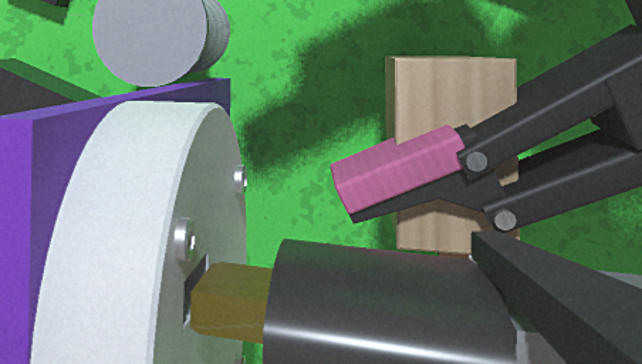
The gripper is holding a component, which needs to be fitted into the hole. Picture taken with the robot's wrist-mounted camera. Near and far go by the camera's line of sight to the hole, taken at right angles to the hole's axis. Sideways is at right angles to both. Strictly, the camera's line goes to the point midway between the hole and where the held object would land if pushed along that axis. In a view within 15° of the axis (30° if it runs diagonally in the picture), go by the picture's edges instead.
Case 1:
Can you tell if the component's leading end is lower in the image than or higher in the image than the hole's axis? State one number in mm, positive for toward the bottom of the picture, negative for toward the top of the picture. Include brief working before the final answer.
Tip at x=201, y=293, hole at x=196, y=287
Gap along the axis ≈ 1.4 mm
Pushed straight in, it lands at x=193, y=292
Its miss has a component of 6.1 px toward the bottom of the picture
Scale that way ≈ 6.01 px/mm
Offset = 6.1 / 6.01 = 1.0 mm
Final answer: +1.0
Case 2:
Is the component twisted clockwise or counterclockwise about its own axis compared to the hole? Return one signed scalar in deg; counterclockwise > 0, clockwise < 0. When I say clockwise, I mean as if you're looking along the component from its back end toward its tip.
-1
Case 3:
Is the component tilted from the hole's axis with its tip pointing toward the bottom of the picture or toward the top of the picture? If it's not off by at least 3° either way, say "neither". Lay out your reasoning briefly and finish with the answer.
Tip at x=201, y=293
50 mm back along its center line: x=513, y=338
If it were straight, that would be at x=513, y=329
The difference has a component of 8.6 px toward the bottom of the picture
At about 7.04 px/mm, that's 8.6 / 7.04 = 1.2 mm
Its back end leans asin(1.2 / 50) = 1° that way, so its tip points toward the top of the picture
Final answer: neither
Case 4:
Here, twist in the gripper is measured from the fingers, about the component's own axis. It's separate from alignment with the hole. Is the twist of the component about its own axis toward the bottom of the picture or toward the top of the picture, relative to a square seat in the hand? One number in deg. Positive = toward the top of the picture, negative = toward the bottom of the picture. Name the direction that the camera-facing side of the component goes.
+3
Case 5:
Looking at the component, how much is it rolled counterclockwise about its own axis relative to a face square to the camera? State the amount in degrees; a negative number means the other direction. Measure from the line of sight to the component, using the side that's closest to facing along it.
+20
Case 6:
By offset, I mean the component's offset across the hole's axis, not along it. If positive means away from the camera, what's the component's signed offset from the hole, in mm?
-2.0 mm
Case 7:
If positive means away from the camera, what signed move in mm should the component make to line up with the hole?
+2.0 mm
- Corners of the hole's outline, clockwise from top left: x=207, y=252, x=207, y=290, x=183, y=327, x=184, y=283
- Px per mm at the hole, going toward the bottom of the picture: 5.9
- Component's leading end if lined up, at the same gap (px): x=204, y=287
